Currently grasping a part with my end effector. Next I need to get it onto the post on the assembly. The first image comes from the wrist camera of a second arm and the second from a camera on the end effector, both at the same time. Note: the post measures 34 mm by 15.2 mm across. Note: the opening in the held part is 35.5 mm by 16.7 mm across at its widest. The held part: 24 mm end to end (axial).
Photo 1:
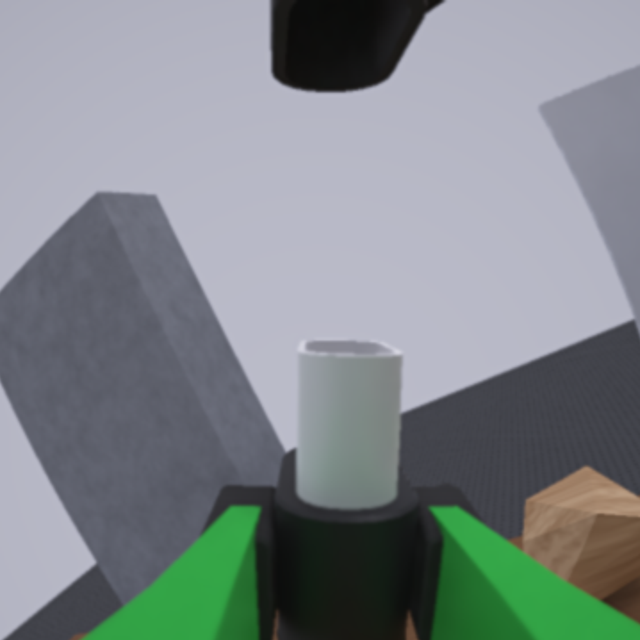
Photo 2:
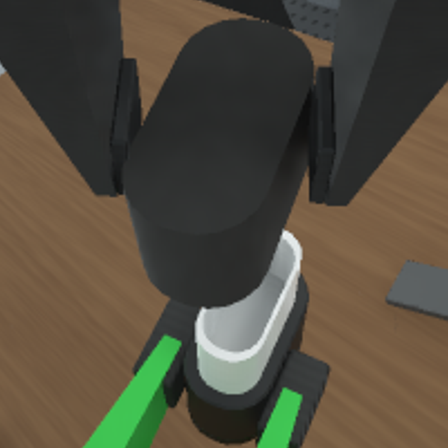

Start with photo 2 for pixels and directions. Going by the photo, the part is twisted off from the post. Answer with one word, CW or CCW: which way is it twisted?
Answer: CCW
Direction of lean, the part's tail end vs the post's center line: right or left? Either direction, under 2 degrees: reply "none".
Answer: Left
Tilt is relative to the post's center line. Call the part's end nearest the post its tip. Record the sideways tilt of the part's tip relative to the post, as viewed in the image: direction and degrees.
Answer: Right, 2°
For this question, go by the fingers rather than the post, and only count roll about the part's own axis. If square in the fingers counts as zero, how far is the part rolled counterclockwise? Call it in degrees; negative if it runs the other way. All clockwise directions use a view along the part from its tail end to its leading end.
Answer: -18
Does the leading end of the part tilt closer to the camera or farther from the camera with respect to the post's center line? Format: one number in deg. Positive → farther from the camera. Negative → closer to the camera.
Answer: -1
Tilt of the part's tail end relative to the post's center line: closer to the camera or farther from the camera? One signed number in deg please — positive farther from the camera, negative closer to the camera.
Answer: 1
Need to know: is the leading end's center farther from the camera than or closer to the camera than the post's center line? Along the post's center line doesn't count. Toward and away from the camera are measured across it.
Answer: Closer
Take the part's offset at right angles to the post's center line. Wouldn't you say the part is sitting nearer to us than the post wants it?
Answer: Yes
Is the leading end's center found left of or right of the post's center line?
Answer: Left
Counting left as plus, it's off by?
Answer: 5 mm
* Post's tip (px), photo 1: (346, 346)
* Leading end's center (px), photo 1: (340, 46)
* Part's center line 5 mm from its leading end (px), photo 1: (339, 20)
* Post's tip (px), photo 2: (249, 289)
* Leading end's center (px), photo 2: (228, 202)
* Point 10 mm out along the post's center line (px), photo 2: (250, 269)
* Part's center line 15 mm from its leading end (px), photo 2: (224, 151)
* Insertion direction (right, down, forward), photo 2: [0.00, 0.55, 0.83]
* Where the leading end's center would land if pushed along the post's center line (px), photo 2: (227, 316)
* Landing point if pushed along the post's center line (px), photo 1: (337, 349)
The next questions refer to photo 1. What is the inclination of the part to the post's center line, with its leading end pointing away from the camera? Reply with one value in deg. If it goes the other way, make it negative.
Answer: 0
